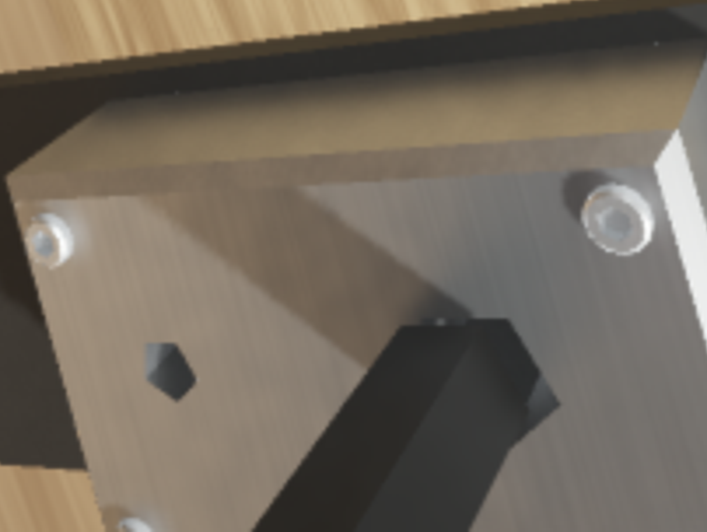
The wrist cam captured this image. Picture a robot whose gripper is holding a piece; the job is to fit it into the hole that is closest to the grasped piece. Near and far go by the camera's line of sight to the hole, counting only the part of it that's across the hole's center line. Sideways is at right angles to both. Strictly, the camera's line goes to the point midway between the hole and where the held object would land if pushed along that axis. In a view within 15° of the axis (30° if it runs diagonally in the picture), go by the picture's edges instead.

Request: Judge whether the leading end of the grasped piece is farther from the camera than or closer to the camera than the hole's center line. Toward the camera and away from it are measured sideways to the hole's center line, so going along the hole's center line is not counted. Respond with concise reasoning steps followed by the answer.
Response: Tip at (458, 380), hole at (482, 379)
Gap along the axis ≈ 0.3 mm
Pushed straight in, it lands at (459, 378)
Its miss has a component of 12.2 px farther from the camera
Scale that way ≈ 10.23 px/mm
Offset = 12.2 / 10.23 = 1.2 mm
Answer: Farther

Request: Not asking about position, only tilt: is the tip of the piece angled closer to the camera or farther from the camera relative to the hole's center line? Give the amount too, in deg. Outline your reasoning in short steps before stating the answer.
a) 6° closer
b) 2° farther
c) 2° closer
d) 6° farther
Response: Tip at (458, 380)
10 mm back along its center line: (415, 450)
If it were straight, that would be at (417, 456)
The difference has a component of 3.8 px closer to the camera
At about 10.8 px/mm, that's 3.8 / 10.8 = 0.4 mm
Its back end leans asin(0.4 / 10) = 2° that way, so its tip points farther from the camera
Answer: b

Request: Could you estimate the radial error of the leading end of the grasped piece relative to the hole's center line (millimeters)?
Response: 1.9

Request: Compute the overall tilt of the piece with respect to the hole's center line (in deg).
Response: 3
